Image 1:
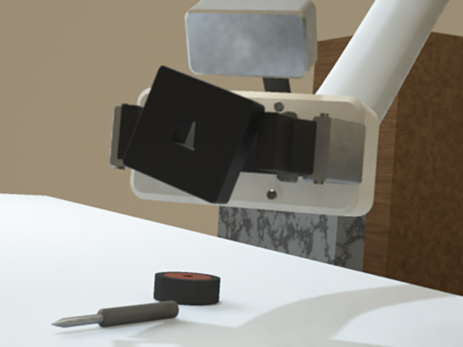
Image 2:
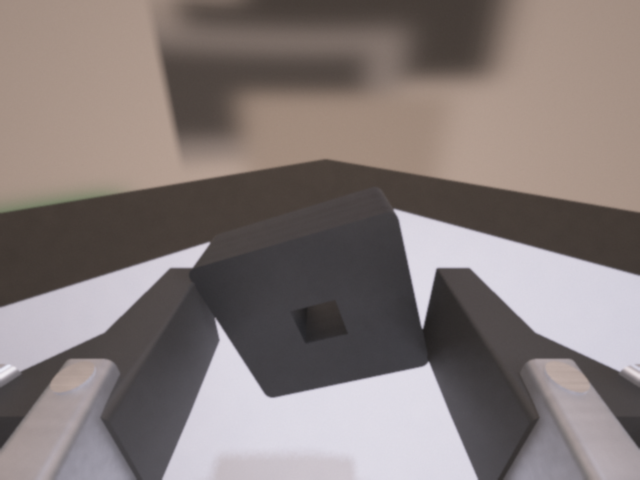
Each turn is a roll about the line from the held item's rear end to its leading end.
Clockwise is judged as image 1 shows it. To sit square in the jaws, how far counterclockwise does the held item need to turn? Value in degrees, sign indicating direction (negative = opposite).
+18
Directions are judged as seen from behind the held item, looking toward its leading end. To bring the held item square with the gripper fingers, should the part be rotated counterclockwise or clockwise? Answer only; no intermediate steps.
clockwise
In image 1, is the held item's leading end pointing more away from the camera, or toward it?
toward
